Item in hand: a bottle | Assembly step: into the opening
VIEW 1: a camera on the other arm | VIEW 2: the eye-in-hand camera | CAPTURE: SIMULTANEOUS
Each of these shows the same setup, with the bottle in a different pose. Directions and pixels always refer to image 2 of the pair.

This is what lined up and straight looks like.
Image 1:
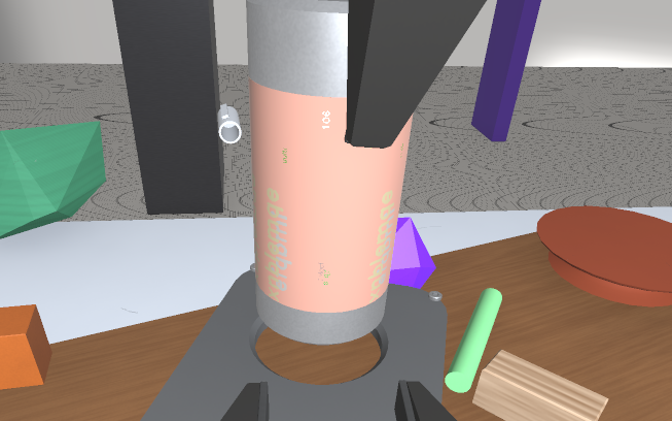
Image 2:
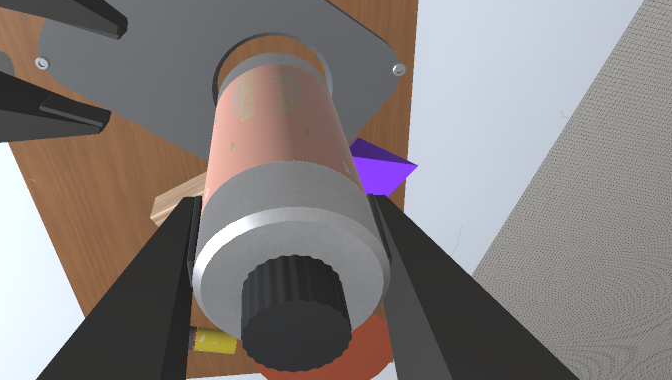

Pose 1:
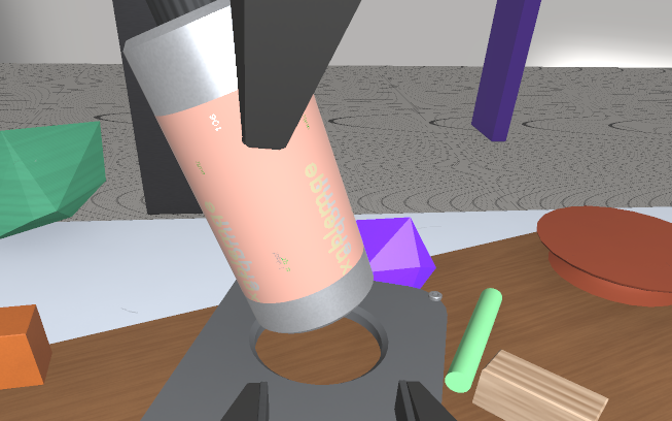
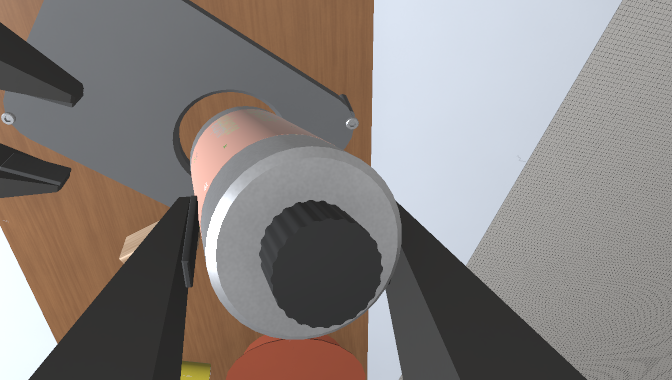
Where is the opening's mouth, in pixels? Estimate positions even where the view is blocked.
(231, 143)

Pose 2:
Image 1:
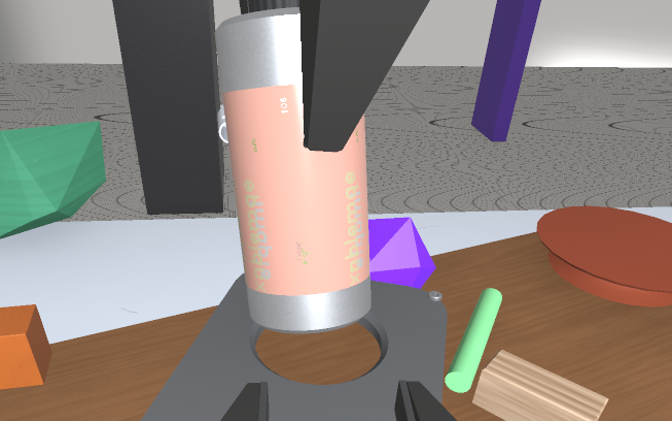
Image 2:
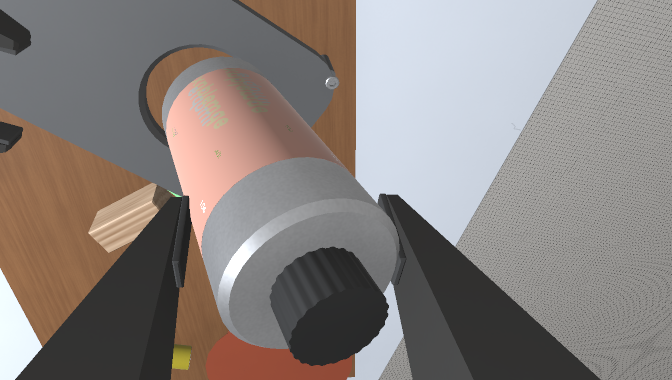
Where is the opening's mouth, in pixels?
(201, 104)

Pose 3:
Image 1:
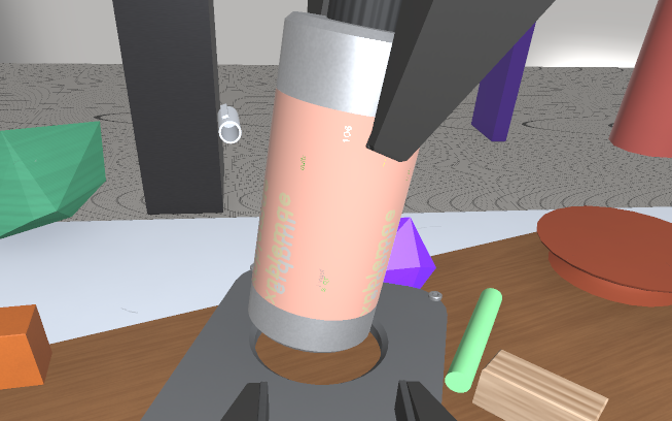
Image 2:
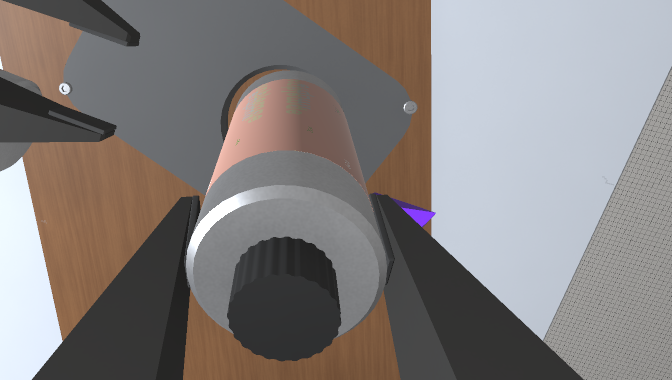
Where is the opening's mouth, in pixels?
(280, 126)
